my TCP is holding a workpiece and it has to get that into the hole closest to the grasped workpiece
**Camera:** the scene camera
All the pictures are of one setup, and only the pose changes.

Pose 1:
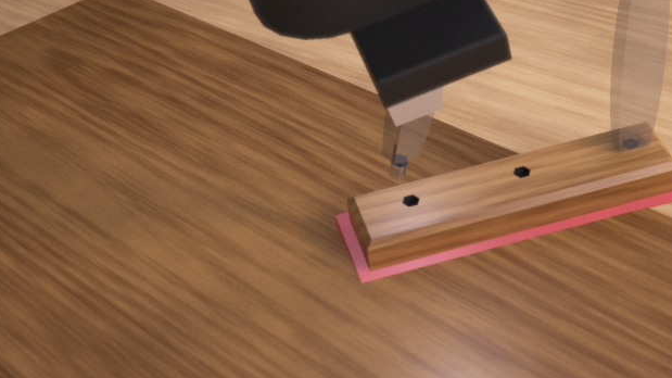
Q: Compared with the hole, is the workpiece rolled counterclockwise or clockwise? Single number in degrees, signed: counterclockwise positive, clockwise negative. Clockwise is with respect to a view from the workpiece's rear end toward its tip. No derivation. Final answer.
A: 23
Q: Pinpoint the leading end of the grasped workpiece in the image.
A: (396, 175)
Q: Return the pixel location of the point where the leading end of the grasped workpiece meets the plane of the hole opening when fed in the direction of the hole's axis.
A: (399, 203)

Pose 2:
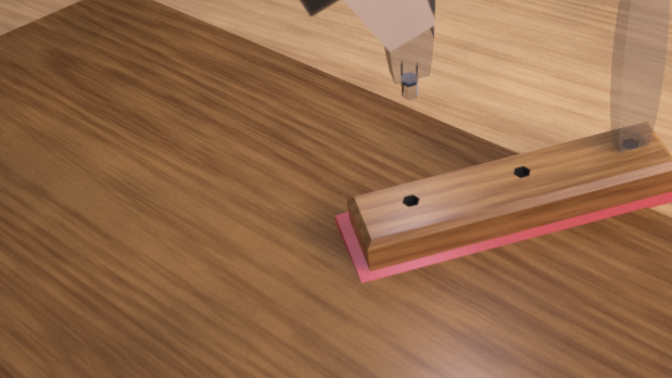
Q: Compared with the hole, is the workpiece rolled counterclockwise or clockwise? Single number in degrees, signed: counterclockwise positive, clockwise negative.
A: 0
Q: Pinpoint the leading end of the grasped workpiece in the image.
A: (410, 94)
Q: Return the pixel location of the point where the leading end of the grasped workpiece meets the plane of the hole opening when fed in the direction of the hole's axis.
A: (417, 195)
